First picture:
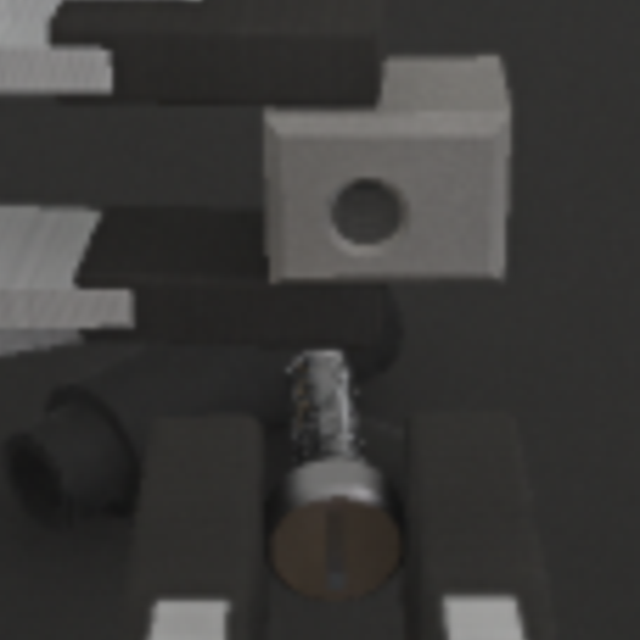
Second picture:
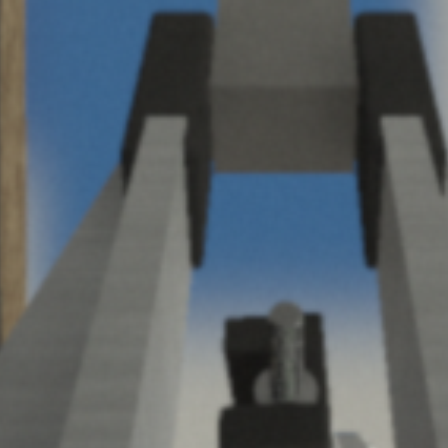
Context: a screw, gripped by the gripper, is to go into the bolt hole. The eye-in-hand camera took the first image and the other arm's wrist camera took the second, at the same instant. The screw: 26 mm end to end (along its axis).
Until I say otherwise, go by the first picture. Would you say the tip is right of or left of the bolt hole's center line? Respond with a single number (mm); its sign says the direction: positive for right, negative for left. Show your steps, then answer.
Tip at [320, 376], bolt hole at [367, 217]
Gap along the axis ≈ 35.2 mm
Pushed straight in, it lands at [320, 205]
Its miss has a component of 46.4 px left
Scale that way ≈ 9.48 px/mm
Offset = 46.4 / 9.48 = 4.9 mm
So: -4.9

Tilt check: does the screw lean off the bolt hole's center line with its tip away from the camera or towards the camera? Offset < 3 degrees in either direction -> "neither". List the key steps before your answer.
If it were straight, the screw would be seen about 31° from end-on
It's seen about 31° from end-on
Its rear end leans 31 - 31 = 0°
So: neither

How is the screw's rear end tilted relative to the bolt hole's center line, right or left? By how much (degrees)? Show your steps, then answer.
Tip at [320, 376]
20 mm back along its center line: [331, 502]
If it were straight, that would be at [320, 502]
The difference has a component of 11.5 px right
At about 12.38 px/mm, that's 11.5 / 12.38 = 0.9 mm
Its rear end leans asin(0.9 / 20) = 3° that way, so its tip points left
So: Right, 3 degrees

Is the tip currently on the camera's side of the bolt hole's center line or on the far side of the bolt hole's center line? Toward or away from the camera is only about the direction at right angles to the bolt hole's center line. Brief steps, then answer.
The first picture: tip at [320, 376], bolt hole at [367, 217]
The second picture: tip at [286, 313], bolt hole at [276, 134]
Let g be the gap along the axis, d the offset away from the first picture's camera, and s the offset to the right in the first picture
s ≈ -4.9 mm
In the first picture it looks 13.9 mm out along the axis: 0.44 g + 0.9 d + 0.03 s = 13.9
In the second picture it looks 30.3 mm out along the axis: 0.77 g - 0.01 d - 0.64 s = 30.3
Solving: g = 35.3 mm, d = -1.6 mm
So: Camera's side
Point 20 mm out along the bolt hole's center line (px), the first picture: [371, 308]
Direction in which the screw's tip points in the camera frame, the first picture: [-0.06, -0.59, 0.81]
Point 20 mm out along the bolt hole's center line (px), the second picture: [277, 229]
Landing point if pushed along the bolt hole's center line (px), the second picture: [286, 155]

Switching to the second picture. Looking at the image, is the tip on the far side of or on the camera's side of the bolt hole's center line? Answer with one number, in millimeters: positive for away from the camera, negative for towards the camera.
-4.9

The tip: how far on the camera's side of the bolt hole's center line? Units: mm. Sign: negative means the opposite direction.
4.9
